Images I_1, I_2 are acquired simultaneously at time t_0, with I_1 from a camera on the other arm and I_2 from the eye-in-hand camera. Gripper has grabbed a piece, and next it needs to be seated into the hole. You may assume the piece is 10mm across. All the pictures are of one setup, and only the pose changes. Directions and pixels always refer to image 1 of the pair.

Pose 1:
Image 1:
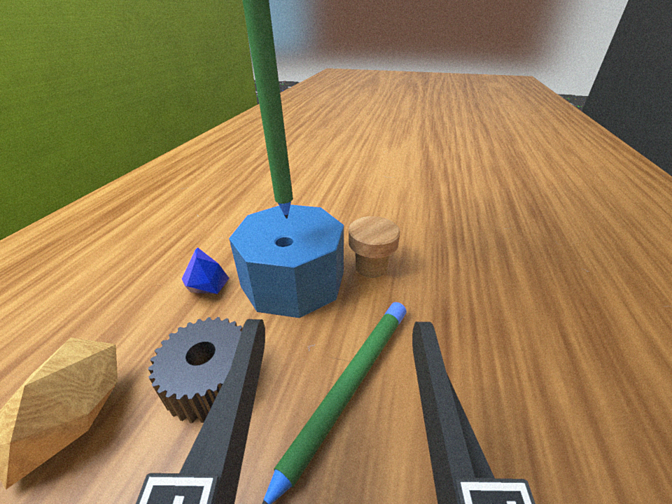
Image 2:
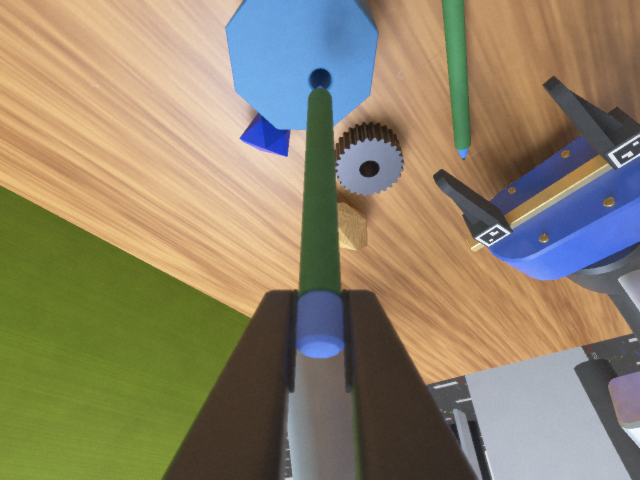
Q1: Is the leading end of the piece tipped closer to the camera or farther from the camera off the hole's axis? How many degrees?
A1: Farther, 1 degree

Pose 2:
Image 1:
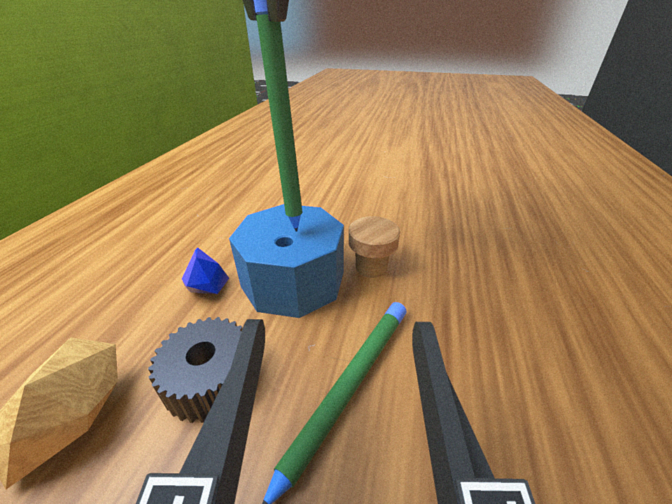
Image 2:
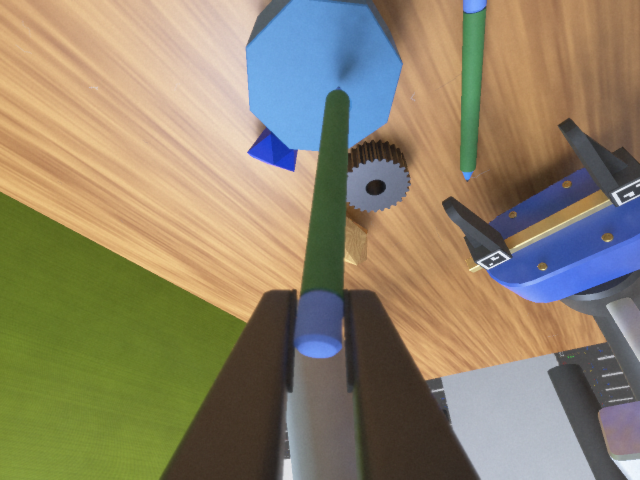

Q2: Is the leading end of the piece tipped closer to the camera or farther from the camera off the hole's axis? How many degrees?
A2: Closer, 4 degrees

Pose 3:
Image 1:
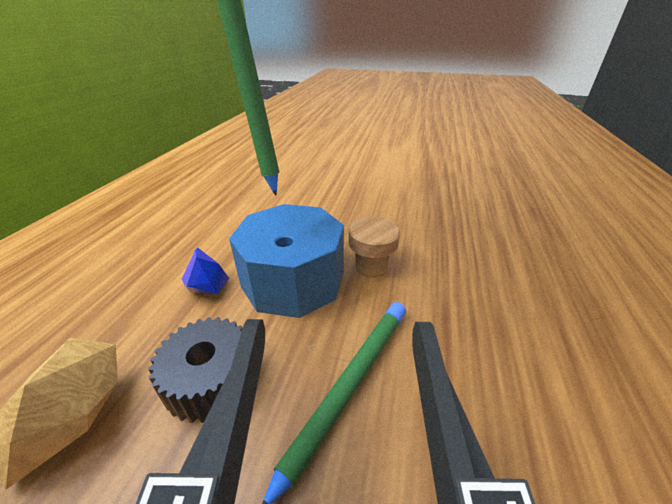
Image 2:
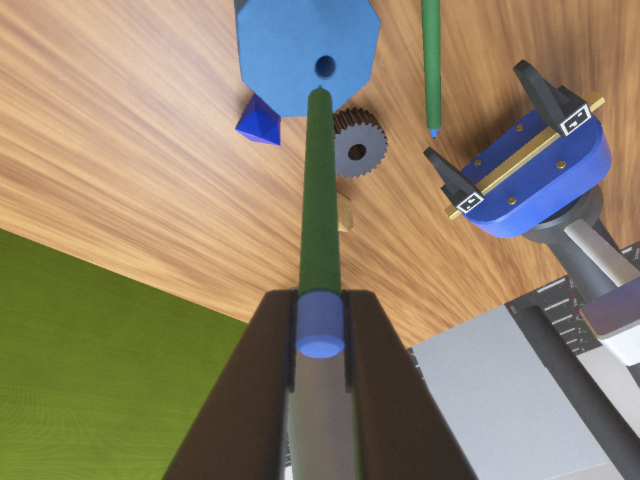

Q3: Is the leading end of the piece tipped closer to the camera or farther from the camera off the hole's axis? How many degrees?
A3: Closer, 10 degrees

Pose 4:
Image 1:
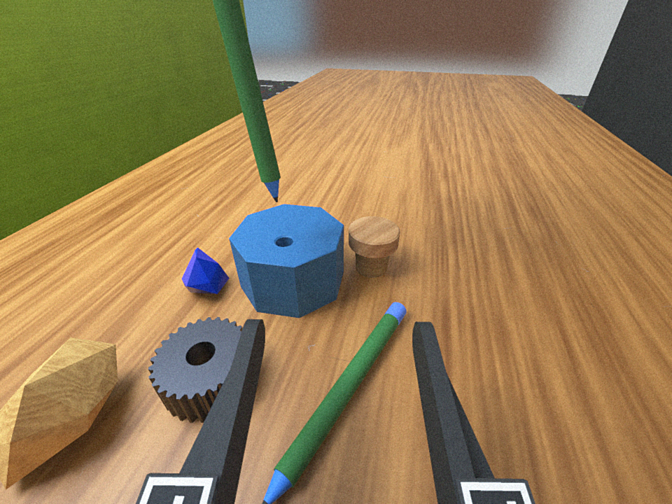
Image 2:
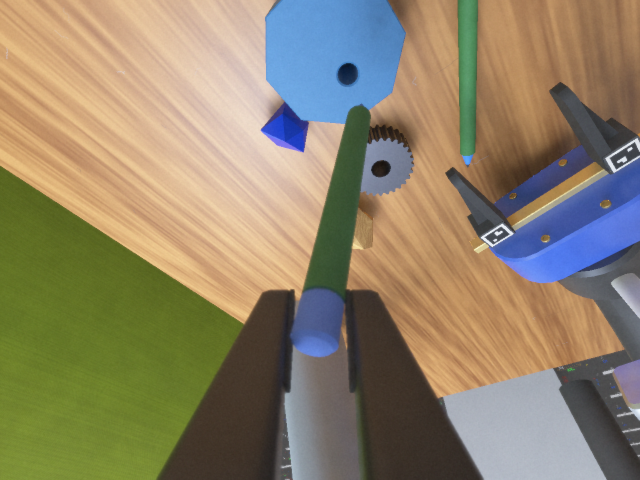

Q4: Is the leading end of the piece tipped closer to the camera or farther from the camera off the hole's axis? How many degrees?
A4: Closer, 8 degrees

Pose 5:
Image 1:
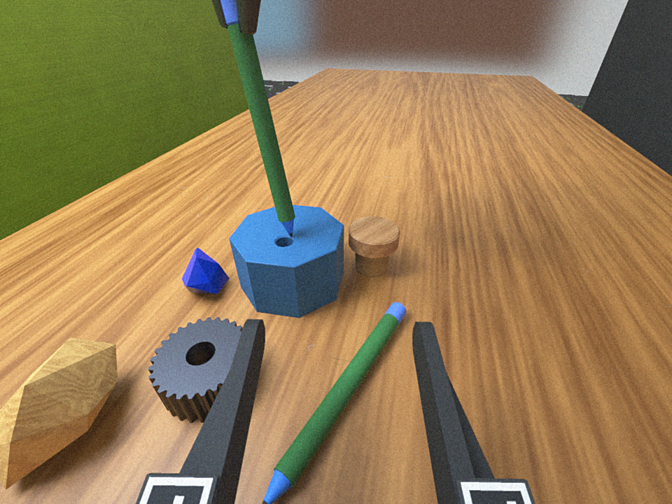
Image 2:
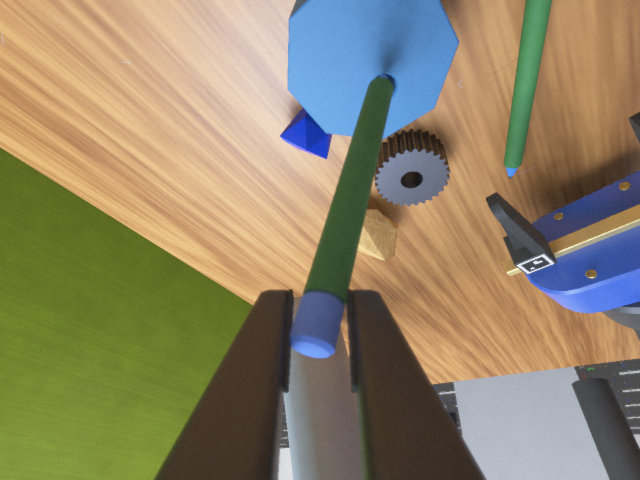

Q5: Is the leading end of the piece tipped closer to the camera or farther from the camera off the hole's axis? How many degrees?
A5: Closer, 7 degrees

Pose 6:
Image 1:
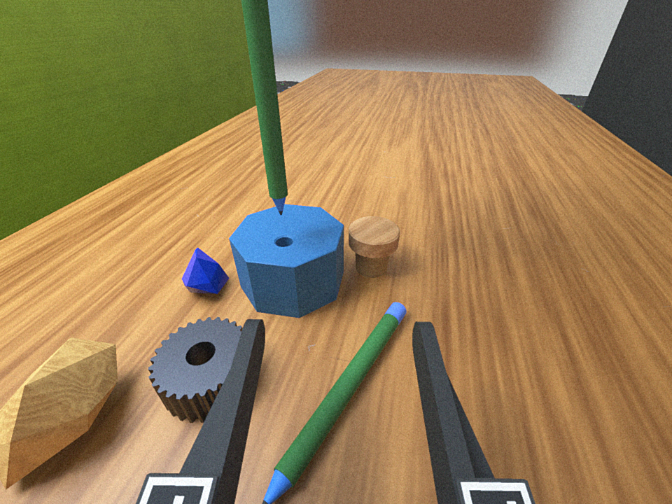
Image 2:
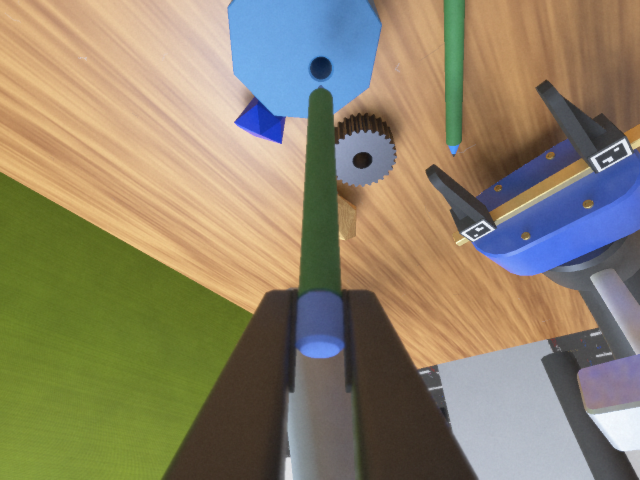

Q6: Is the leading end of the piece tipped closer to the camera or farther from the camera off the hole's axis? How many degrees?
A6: 0 degrees
